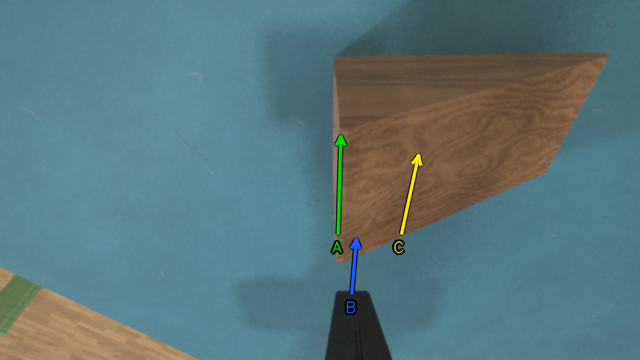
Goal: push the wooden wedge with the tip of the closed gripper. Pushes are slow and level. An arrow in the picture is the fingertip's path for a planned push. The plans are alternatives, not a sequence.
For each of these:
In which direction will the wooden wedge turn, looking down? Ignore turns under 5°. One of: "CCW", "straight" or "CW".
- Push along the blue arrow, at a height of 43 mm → CW
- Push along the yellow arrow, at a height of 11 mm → straight
